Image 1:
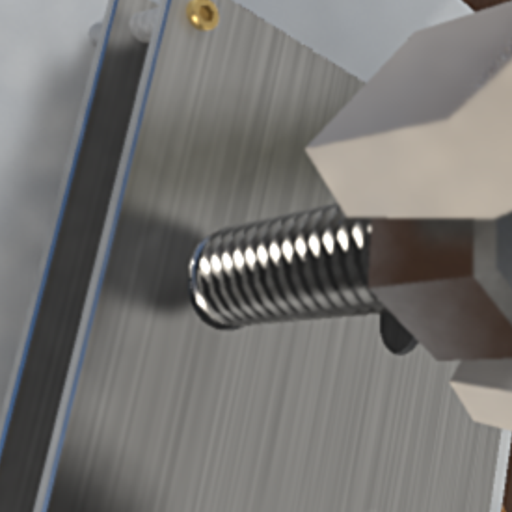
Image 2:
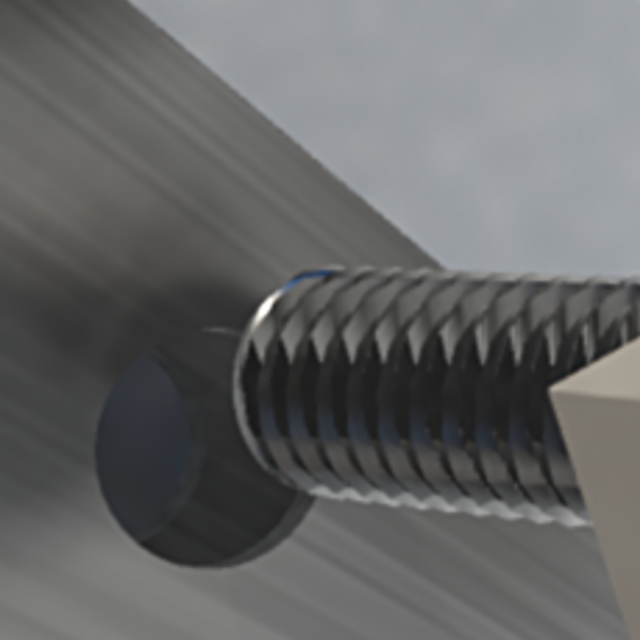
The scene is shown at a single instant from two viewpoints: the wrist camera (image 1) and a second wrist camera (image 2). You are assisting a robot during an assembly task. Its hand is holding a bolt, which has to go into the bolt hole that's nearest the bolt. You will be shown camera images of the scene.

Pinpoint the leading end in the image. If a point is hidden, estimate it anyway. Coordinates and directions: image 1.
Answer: x=231, y=276
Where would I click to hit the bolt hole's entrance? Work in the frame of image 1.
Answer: x=232, y=281
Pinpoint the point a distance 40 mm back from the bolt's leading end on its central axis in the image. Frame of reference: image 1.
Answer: x=431, y=246
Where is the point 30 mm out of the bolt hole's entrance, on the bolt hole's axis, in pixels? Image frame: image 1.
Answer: x=363, y=295
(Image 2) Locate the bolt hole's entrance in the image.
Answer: x=219, y=449
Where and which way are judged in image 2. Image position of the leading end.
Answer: x=324, y=381
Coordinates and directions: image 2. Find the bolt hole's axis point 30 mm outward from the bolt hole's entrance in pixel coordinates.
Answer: x=510, y=464
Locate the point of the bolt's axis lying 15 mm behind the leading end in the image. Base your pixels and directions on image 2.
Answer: x=495, y=393
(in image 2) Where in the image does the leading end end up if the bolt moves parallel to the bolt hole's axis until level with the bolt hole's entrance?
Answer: x=262, y=380
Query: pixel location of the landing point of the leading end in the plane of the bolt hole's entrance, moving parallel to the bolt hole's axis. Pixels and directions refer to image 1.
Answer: x=203, y=274
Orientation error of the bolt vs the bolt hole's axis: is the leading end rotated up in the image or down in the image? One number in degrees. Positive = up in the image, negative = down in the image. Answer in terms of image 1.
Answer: -9
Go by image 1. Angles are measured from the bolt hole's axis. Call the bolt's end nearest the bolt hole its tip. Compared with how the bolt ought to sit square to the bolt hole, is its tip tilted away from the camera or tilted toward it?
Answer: Away from the camera
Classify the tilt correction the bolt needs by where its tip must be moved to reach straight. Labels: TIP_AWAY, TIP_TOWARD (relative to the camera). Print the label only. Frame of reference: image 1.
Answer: TIP_TOWARD
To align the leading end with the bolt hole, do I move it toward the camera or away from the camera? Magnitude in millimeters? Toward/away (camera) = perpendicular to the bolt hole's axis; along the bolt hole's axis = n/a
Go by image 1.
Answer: away, 5.8 mm
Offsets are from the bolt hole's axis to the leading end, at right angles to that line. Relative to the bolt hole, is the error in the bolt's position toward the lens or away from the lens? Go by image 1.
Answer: Toward the lens
